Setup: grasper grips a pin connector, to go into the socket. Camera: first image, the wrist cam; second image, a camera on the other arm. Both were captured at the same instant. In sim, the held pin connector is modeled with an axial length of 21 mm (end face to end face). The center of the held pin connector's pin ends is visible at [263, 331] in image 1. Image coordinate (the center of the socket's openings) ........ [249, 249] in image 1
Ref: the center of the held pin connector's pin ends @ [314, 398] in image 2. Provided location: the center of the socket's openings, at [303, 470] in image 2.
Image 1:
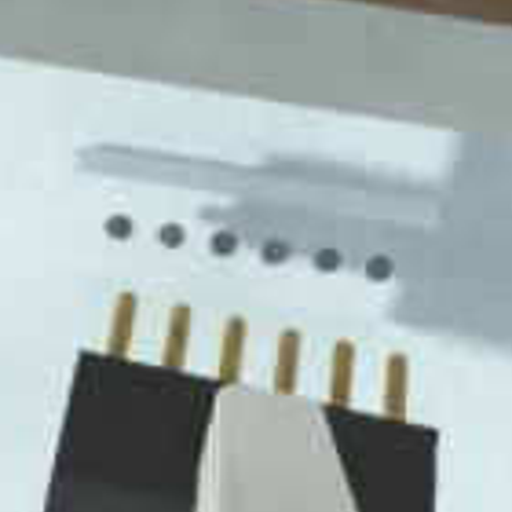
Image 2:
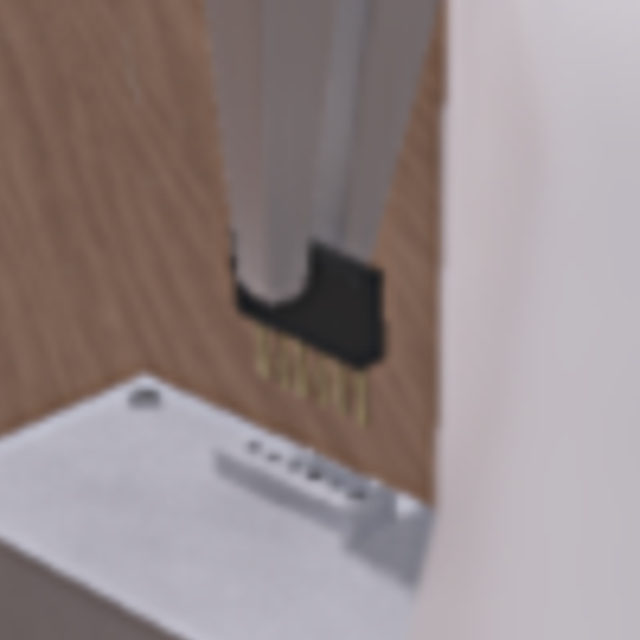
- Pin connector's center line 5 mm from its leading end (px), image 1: [256, 378]
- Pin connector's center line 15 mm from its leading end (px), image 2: [307, 291]
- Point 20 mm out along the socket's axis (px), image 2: [306, 326]
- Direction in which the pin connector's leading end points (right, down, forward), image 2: [0.06, 0.83, 0.56]
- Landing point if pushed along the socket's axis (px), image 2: [312, 474]
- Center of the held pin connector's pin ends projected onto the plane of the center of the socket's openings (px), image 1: [270, 252]
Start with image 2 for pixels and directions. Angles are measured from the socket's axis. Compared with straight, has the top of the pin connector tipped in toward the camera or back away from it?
It has tipped 4 degrees in toward the camera.
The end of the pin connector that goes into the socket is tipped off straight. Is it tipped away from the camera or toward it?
away
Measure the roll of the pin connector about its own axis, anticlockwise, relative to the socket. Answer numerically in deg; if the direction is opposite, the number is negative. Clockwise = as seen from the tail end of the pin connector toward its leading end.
-4
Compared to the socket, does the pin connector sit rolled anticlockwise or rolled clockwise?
Clockwise
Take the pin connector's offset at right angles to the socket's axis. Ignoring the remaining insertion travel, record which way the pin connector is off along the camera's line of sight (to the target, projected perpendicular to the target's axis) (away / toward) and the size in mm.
Toward, 0.9 mm
